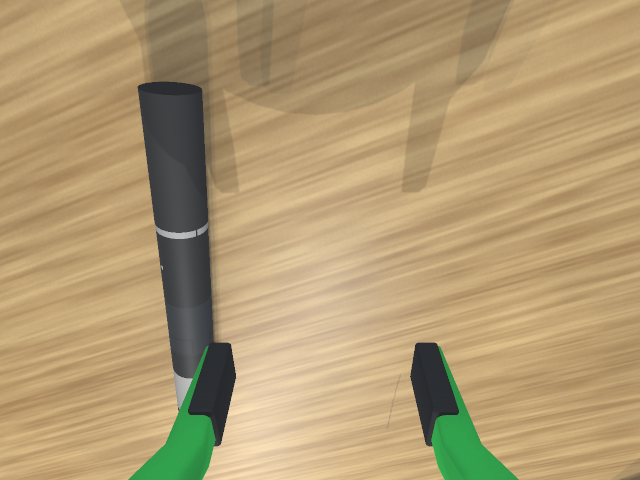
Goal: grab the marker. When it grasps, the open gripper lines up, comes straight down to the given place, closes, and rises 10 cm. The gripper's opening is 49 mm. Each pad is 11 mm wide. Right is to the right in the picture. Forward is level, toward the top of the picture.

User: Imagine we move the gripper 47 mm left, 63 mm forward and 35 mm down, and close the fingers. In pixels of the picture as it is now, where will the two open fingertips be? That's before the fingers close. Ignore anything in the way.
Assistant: (59, 94) and (240, 93)

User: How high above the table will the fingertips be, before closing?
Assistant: 8 mm

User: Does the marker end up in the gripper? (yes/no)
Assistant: yes

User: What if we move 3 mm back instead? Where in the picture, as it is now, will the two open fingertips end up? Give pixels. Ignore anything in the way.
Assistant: (235, 367) and (411, 367)

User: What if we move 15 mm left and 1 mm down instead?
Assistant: (180, 356) and (356, 356)

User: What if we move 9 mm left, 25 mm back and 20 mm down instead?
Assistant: (228, 365) and (367, 365)

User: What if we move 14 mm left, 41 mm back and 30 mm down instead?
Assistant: (223, 372) and (348, 372)

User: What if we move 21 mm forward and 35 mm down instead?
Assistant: (247, 229) and (399, 229)
